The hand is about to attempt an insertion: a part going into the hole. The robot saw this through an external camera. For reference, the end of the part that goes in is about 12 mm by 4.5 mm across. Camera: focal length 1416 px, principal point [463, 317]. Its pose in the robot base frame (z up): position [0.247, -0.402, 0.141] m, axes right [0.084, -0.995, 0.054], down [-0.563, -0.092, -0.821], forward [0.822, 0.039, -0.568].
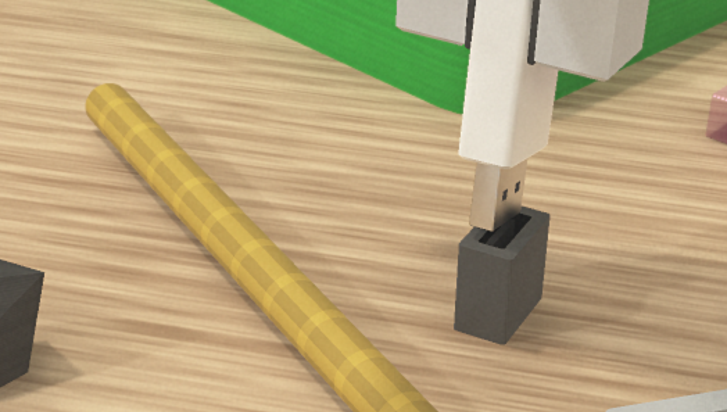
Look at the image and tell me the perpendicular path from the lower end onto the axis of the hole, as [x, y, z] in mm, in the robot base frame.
[-0.7, -1.9, 0.0]
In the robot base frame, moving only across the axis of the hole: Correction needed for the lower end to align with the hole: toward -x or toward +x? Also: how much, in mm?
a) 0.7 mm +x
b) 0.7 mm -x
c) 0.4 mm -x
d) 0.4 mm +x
b
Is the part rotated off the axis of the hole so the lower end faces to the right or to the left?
left
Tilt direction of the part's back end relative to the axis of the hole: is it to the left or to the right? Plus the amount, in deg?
right, 3°
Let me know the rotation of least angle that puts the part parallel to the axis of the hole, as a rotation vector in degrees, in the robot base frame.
[-3, -10, 0]
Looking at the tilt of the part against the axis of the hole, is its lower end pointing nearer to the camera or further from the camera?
nearer
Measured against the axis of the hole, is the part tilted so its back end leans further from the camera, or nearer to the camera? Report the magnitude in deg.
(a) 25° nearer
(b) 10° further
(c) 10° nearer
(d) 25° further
b
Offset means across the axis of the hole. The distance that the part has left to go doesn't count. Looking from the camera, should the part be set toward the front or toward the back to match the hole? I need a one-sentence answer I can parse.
It should be set toward the front.
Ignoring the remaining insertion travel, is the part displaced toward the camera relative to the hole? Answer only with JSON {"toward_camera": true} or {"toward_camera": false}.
{"toward_camera": false}
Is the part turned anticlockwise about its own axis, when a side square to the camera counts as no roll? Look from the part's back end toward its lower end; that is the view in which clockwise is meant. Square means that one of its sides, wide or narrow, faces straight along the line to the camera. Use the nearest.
no
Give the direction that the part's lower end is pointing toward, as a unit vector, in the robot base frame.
[-0.18, 0.04, -0.98]
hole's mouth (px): [505, 229]
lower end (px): [494, 219]
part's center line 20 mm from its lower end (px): [509, 105]
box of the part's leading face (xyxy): [467, 206, 520, 232]
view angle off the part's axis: 70°
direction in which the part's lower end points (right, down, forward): [-0.11, 0.91, 0.41]
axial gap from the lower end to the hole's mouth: 1.3 mm
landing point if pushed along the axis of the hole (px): [494, 225]
